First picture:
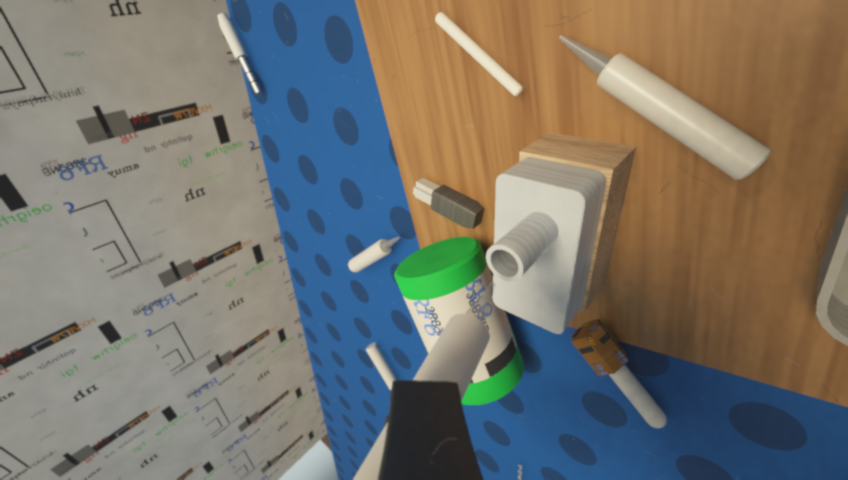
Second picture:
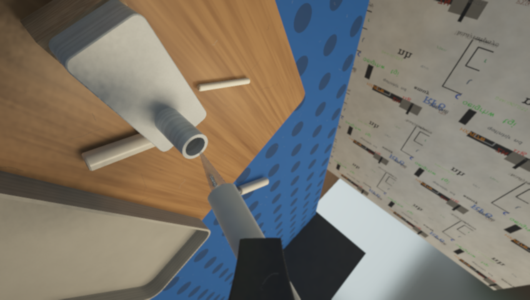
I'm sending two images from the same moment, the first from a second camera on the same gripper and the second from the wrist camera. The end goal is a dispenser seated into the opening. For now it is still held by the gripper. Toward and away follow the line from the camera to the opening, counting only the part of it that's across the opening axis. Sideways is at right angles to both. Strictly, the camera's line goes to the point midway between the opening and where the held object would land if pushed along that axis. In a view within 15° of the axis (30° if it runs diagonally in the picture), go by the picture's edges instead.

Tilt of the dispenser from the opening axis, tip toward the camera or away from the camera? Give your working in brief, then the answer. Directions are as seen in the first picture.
If it were straight, the dispenser would be seen about 49° from end-on
It's seen about 41° from end-on
Its rear end leans 49 - 41 = 8° toward the camera, so its tip points away from the camera
Answer: Away

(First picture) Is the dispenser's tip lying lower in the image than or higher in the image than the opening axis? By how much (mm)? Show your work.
Tip at (493, 284), opening at (504, 263)
Gap along the axis ≈ 7.8 mm
Pushed straight in, it lands at (505, 272)
Its miss has a component of 7.2 px down in the image
Scale that way ≈ 2.93 px/mm
Offset = 7.2 / 2.93 = 2.5 mm
Answer: Lower, 2.5 mm

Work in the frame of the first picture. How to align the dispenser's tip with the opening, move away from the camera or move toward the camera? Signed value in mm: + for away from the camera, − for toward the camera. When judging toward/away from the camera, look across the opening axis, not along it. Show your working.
The first picture: tip at (493, 284), opening at (504, 263)
The second picture: tip at (200, 152), opening at (195, 146)
Let g be the gap along the axis, d the offset away from the first picture's camera, and s the offset downward in the first picture
s ≈ 2.5 mm
In the first picture it looks 7.5 mm out along the axis: 0.71 g + 0.7 d - 0.01 s = 7.5
In the second picture it looks 3.6 mm out along the axis: 0.77 g - 0.52 d - 0.37 s = 3.6
Solving: g = 7.8 mm, d = 2.8 mm
Answer: -2.8
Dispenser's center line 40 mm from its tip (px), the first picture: (446, 372)
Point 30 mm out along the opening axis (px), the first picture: (451, 313)
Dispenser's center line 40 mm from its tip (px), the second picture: (239, 226)
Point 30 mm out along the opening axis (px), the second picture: (233, 183)
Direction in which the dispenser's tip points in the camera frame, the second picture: [-0.51, -0.72, 0.47]
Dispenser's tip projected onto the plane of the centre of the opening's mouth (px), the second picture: (191, 143)

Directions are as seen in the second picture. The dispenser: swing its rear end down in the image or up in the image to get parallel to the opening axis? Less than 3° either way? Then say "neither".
Up

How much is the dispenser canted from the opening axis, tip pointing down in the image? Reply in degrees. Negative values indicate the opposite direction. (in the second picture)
-14
